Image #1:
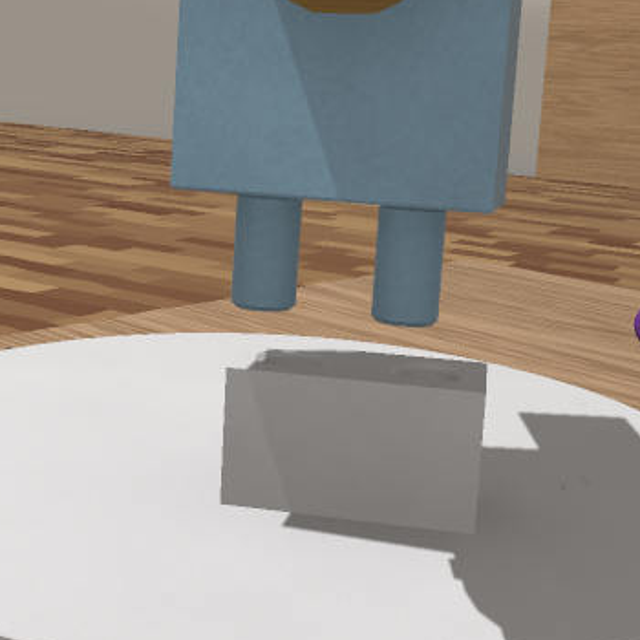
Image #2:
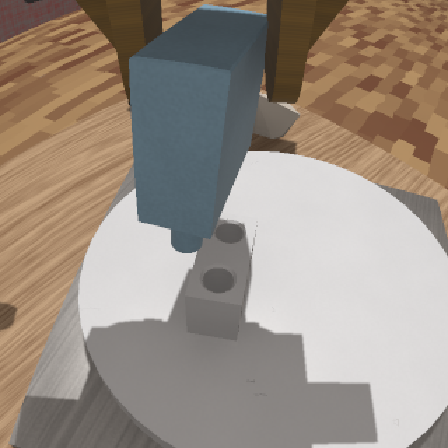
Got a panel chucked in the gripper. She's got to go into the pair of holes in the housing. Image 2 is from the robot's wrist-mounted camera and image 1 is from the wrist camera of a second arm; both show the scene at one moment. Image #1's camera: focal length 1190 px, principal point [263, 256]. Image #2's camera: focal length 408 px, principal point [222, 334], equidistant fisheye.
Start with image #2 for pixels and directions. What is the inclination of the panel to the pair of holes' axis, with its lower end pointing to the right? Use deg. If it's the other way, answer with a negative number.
-3
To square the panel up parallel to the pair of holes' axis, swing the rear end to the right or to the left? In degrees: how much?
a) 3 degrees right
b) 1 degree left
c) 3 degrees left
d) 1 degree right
c
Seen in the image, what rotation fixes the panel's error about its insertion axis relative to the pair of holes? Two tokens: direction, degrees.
anticlockwise 5
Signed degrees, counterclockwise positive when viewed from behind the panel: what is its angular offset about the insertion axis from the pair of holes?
-5
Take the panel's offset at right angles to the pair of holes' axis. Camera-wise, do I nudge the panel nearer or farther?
nearer
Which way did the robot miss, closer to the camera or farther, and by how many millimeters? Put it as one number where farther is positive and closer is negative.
+4.3 mm
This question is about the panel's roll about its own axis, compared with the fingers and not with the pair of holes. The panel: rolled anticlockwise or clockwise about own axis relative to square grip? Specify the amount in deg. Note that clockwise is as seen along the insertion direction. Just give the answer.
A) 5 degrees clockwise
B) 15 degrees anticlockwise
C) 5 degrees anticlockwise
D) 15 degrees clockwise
D
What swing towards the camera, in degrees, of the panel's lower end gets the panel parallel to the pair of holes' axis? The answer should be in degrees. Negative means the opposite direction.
1
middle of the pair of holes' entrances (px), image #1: [360, 365]
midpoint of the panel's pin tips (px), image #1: [332, 314]
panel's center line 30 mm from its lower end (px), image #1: [349, 59]
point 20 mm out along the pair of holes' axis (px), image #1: [370, 208]
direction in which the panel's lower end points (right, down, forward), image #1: [-0.06, 0.99, 0.12]
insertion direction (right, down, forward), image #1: [-0.05, 0.98, 0.17]
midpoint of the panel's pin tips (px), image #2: [197, 220]
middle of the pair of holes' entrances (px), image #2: [224, 253]
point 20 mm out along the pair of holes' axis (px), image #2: [228, 196]
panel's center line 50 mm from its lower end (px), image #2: [213, 32]
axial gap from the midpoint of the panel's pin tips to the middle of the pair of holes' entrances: 8.0 mm
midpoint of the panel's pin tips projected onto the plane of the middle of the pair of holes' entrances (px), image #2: [197, 241]
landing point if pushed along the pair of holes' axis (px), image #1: [328, 379]
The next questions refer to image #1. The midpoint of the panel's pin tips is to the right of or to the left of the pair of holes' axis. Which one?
left
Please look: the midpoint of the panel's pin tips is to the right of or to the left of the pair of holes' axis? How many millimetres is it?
left, 3.8 mm
